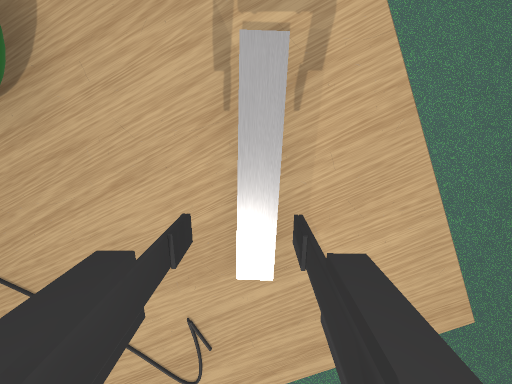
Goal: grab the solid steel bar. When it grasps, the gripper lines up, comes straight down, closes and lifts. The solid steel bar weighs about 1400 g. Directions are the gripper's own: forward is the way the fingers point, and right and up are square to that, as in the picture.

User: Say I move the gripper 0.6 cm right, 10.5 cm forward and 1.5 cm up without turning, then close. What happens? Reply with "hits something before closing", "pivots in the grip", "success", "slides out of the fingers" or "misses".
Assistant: success
